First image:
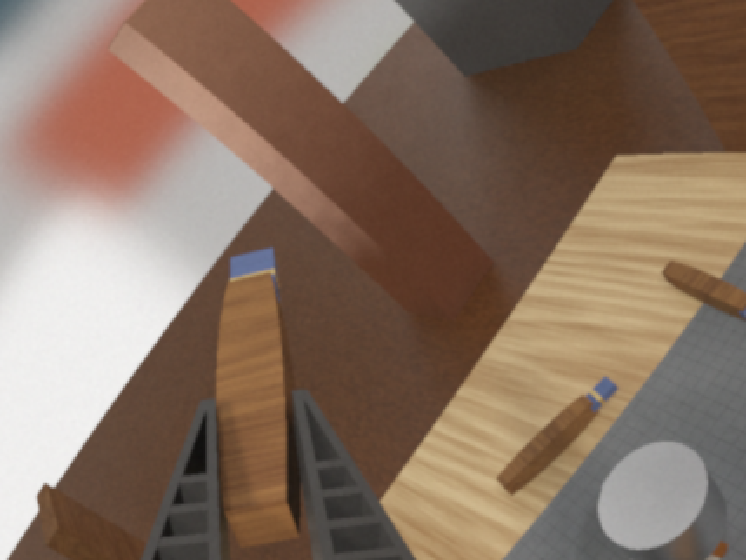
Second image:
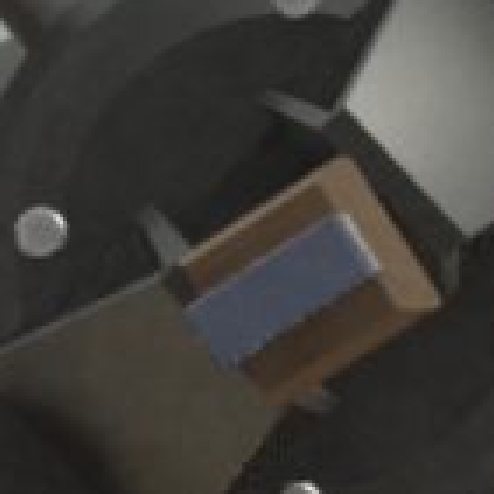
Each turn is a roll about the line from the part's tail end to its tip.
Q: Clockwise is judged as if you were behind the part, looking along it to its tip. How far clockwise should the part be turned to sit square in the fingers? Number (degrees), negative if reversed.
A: 10.6

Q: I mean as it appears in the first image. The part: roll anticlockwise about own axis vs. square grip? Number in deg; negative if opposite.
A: 10.6

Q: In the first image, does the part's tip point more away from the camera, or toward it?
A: away

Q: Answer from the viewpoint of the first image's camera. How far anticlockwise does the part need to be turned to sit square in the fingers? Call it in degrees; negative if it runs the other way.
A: -10.6
